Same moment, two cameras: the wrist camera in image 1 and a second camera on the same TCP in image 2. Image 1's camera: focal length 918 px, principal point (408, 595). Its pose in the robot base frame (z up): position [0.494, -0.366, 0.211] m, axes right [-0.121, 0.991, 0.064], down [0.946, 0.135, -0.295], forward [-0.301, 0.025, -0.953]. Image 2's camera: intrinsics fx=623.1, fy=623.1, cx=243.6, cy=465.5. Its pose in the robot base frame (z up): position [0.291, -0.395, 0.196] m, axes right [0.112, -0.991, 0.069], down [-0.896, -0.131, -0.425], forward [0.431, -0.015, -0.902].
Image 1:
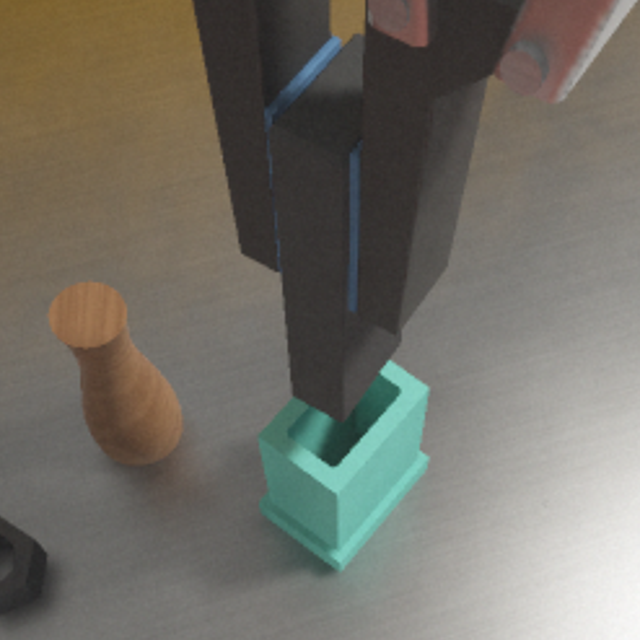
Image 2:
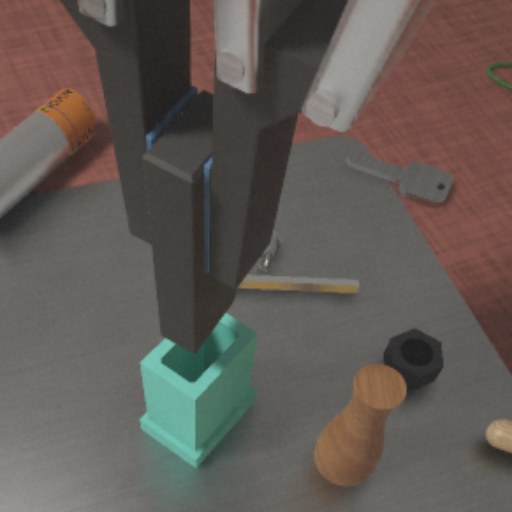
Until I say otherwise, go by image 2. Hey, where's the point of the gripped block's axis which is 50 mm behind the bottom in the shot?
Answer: (198, 177)
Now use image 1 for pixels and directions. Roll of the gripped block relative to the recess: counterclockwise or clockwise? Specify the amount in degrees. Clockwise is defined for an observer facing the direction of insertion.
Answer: counterclockwise, 6.4 degrees
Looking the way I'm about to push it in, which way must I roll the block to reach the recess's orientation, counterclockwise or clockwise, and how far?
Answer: Clockwise, 6.4°.
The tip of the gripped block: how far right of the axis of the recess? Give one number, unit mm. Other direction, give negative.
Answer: 1
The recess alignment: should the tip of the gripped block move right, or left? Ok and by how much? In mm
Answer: left, 1 mm
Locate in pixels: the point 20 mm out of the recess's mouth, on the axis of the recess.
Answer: (344, 359)
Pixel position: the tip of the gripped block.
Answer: (347, 370)
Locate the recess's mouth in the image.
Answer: (344, 411)
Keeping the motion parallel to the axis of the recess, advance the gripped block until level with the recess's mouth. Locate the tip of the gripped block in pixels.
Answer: (347, 408)
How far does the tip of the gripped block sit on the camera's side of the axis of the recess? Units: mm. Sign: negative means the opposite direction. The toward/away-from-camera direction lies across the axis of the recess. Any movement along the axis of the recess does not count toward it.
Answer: -1
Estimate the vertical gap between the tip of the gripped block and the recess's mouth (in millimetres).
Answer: 15 mm
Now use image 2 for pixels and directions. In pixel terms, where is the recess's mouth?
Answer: (200, 347)
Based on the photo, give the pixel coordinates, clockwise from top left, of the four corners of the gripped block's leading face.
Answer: (202, 285), (232, 301), (194, 353), (163, 336)
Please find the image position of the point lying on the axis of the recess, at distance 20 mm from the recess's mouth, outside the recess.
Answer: (200, 304)
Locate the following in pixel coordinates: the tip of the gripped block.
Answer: (198, 318)
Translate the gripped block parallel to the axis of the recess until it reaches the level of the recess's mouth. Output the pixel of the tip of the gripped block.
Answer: (198, 349)
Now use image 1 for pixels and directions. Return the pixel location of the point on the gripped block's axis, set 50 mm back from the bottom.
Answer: (349, 161)
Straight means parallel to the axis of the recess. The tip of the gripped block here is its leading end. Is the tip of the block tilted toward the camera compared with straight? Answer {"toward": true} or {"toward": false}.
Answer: {"toward": true}
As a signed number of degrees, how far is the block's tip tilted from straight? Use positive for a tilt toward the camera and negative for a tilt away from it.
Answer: +4.0°
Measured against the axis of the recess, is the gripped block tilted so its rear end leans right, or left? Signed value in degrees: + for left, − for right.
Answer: -0.3
